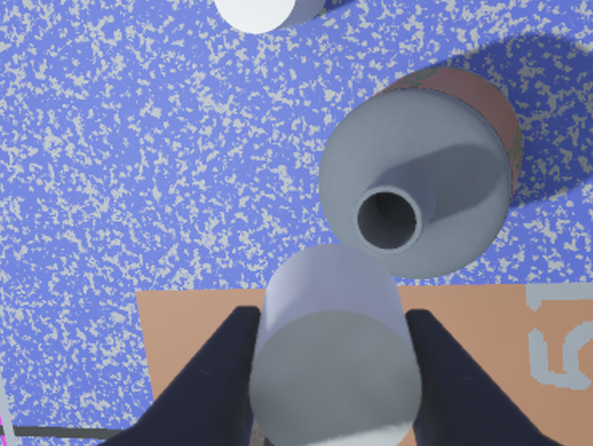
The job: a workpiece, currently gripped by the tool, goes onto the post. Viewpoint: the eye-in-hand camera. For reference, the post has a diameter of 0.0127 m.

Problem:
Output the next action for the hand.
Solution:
Tilt the workpiece's back end 15° left, pivoting on its leading end. Shift the workpiece 1.3 mm right and 4.2 mm up in the image. Then push it straight on.
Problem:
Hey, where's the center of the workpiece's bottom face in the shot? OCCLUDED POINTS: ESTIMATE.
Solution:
(331, 308)
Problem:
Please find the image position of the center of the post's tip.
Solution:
(386, 220)
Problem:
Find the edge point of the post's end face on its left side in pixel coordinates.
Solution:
(351, 217)
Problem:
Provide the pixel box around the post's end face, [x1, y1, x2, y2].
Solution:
[351, 185, 422, 255]
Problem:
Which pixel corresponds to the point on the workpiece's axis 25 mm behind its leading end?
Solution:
(334, 384)
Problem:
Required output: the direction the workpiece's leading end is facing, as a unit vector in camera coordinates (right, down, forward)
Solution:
[0.02, -0.25, 0.97]
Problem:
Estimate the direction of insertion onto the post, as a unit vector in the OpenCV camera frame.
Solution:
[0.29, -0.27, 0.92]
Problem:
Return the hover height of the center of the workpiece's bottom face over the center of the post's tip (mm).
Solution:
32.2 mm
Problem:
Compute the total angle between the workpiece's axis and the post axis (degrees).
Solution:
16°
